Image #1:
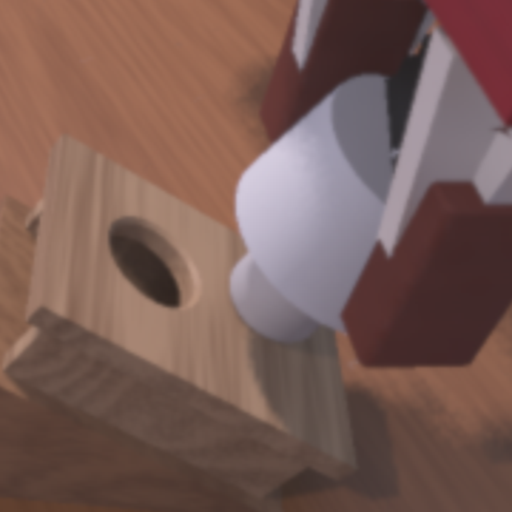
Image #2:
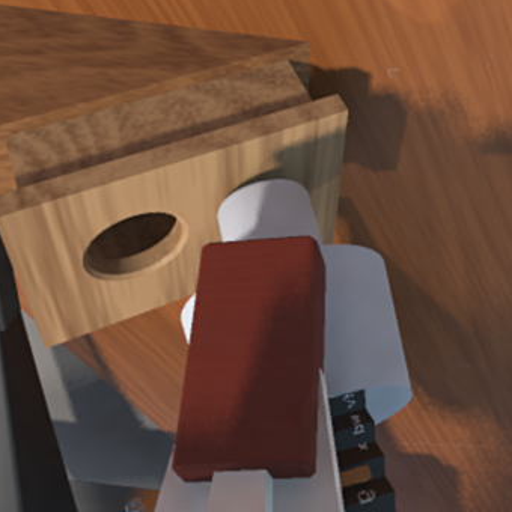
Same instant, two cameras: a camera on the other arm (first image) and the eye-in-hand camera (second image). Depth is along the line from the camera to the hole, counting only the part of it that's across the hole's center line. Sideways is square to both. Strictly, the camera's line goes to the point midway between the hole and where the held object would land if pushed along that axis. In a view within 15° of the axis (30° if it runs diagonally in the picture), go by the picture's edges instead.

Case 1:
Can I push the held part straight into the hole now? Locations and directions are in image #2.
No. Swing the held part's back end 10° right and 6° towards the camera, pivoting on its tip. Shift the held part 20.3 mm left. Then push it straight in.
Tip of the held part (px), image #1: (271,301)
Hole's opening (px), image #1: (155,261)
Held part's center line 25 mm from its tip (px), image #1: (375,201)
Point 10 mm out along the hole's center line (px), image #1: (199,218)
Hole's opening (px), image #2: (136,247)
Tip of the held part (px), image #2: (262,203)
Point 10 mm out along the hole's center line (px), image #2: (155,301)
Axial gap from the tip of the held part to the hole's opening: 1.7 mm
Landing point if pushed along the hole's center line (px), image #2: (258,194)
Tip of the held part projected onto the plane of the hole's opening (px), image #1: (263,307)
